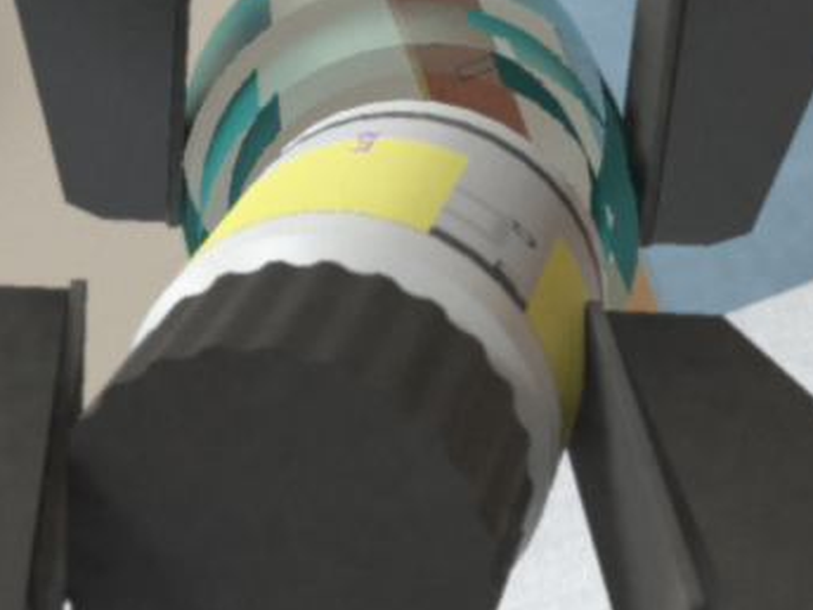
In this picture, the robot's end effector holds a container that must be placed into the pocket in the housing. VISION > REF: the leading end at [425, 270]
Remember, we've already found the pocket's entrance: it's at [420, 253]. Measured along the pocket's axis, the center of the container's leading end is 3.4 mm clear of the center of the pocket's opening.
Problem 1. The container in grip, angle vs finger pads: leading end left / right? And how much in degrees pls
right, 17°
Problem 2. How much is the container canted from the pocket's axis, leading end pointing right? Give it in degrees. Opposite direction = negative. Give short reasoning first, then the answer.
Leading end at [425, 270]
30 mm back along its center line: [318, 463]
If it were straight, that would be at [473, 483]
The difference has a component of 146.9 px left
At about 17.43 px/mm, that's 146.9 / 17.43 = 8.4 mm
Its rear end leans asin(8.4 / 30) = 16° that way, so its leading end points right
Final answer: 16
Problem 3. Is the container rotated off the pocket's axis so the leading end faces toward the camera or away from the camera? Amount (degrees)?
away, 5°
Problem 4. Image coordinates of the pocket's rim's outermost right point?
[607, 210]
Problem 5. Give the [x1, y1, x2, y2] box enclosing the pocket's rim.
[230, 72, 609, 421]
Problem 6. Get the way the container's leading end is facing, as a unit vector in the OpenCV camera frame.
[0.23, -0.35, 0.91]
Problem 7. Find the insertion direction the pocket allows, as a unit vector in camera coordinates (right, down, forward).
[-0.06, -0.39, 0.92]
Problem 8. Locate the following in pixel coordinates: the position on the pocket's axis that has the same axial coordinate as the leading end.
[424, 272]
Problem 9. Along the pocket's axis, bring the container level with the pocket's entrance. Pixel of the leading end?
[420, 250]
